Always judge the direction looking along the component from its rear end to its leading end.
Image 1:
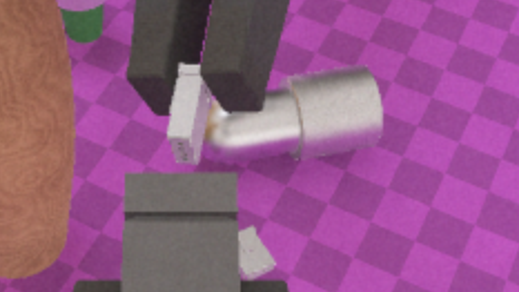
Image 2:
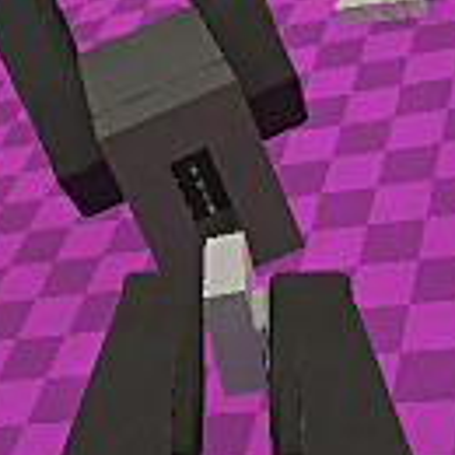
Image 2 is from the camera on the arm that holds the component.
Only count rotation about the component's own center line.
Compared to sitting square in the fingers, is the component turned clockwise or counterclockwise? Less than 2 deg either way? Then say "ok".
Counterclockwise
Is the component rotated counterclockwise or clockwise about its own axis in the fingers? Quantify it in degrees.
13 deg counterclockwise
